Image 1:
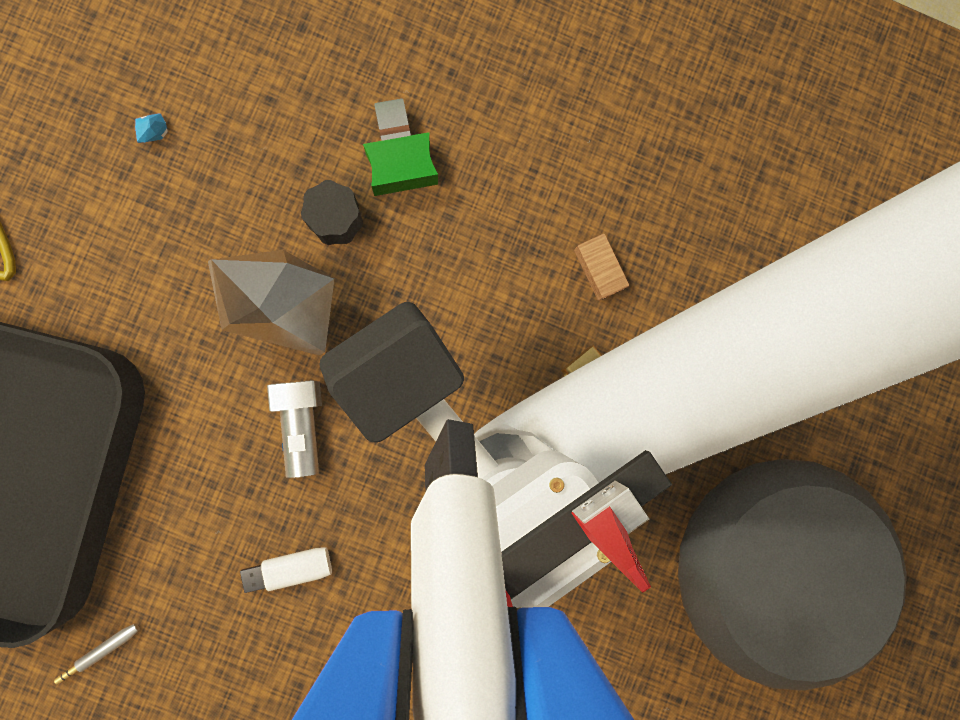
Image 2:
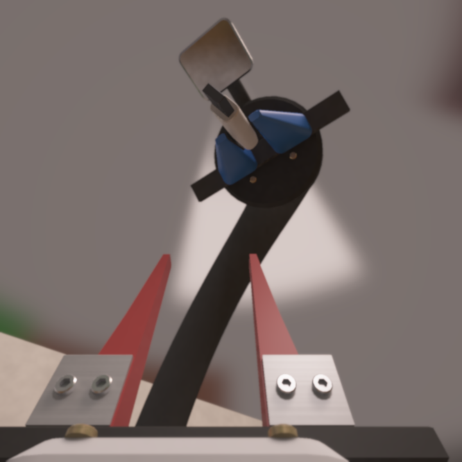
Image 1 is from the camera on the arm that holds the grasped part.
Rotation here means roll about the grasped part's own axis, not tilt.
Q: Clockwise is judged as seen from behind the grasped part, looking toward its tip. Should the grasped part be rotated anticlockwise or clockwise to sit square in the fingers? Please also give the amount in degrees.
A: anticlockwise, 20°
